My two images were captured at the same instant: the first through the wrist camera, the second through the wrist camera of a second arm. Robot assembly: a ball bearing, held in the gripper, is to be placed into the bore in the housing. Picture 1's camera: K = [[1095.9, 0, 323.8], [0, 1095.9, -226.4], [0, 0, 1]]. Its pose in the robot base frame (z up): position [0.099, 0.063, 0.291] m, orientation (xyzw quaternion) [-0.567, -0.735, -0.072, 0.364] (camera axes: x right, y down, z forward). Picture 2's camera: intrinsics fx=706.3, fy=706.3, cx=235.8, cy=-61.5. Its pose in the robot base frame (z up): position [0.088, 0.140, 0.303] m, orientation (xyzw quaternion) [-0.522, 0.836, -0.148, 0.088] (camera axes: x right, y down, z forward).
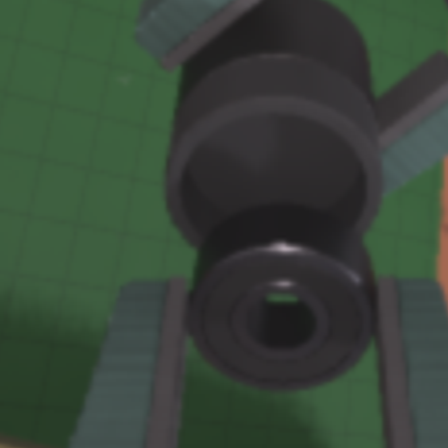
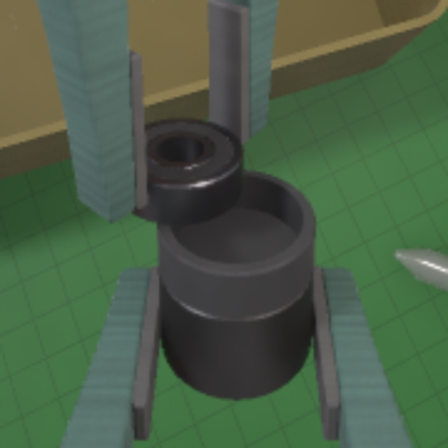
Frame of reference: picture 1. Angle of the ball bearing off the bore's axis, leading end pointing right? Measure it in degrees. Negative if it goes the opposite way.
3
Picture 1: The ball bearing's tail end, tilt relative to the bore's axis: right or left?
Left
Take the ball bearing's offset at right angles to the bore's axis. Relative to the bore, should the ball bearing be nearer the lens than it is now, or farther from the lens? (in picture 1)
Nearer
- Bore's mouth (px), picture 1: (273, 191)
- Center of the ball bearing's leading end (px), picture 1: (283, 275)
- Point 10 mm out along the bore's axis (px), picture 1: (272, 256)
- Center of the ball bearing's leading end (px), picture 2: (180, 185)
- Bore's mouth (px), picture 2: (236, 215)
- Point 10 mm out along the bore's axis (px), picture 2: (236, 161)
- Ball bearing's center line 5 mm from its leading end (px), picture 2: (180, 158)
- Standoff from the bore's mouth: 0.6 mm
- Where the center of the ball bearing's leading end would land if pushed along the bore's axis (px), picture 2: (180, 188)
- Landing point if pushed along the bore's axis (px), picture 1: (283, 271)
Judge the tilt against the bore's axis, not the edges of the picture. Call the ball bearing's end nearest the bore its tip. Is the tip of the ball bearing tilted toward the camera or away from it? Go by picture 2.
toward
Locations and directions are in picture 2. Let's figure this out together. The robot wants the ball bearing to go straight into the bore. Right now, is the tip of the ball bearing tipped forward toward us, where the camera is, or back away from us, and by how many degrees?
Forward toward us, 2 degrees.
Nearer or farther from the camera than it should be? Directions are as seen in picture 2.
farther
